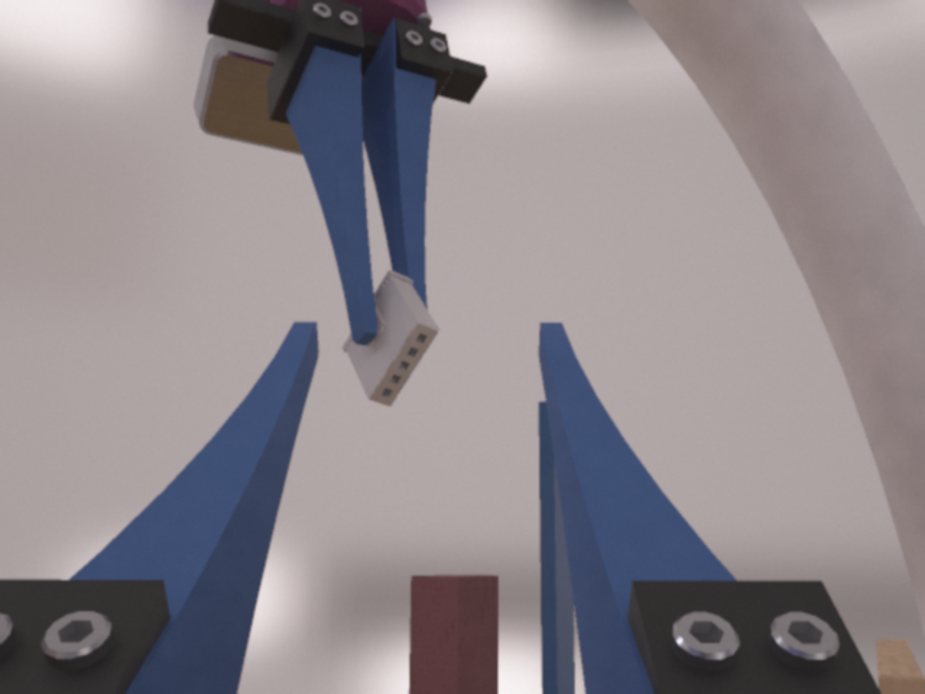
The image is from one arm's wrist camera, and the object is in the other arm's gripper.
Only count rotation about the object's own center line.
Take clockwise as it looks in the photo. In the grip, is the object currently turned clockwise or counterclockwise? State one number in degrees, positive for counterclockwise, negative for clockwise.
-13
